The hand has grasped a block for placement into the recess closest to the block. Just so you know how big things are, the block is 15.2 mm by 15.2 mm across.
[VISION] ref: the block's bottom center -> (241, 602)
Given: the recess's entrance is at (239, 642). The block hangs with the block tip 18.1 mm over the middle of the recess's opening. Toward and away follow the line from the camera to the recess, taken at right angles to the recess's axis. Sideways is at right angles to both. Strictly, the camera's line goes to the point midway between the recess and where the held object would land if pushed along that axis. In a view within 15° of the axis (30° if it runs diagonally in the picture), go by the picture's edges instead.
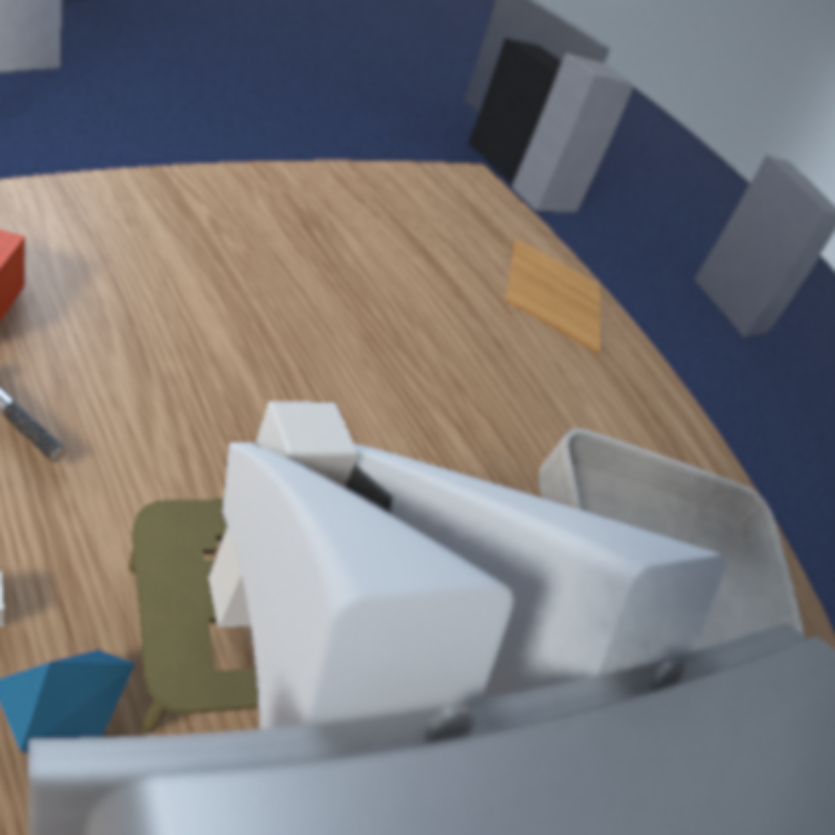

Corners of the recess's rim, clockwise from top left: (208, 618), (261, 615), (269, 666), (215, 670)
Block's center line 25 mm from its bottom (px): (266, 543)
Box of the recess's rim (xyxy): [208, 615, 269, 670]
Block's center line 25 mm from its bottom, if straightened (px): (268, 554)
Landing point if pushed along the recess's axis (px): (224, 629)

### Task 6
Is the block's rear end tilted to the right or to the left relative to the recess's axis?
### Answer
Left

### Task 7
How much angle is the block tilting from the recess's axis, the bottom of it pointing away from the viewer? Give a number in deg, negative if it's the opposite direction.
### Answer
-7

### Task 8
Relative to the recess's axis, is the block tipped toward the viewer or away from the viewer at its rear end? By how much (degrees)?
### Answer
7° away

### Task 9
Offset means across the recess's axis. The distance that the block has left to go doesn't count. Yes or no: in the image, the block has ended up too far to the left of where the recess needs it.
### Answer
Yes
